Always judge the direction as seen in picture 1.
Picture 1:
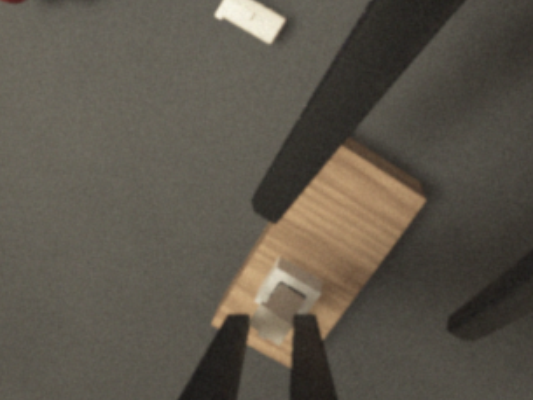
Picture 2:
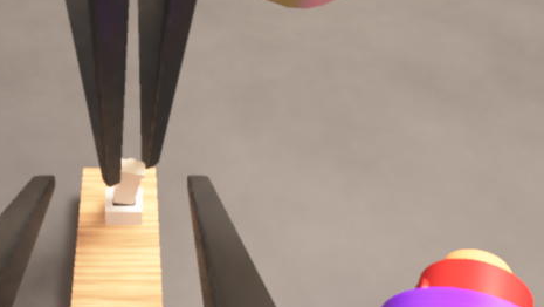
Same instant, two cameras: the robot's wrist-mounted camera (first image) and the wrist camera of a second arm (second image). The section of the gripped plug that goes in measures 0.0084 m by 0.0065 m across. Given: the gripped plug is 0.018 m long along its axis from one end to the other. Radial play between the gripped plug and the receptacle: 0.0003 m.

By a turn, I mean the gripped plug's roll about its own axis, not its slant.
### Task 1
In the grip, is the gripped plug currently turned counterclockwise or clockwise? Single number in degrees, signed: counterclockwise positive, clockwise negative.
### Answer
-32
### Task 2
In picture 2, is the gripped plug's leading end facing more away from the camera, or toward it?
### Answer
away
